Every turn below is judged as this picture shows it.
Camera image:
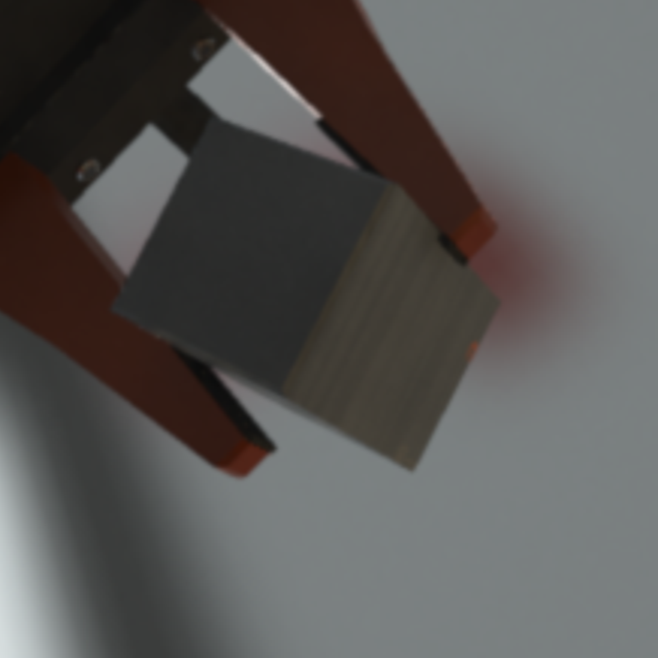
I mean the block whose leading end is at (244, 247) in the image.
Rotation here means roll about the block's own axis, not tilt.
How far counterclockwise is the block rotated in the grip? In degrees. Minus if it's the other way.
20

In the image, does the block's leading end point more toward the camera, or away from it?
Toward
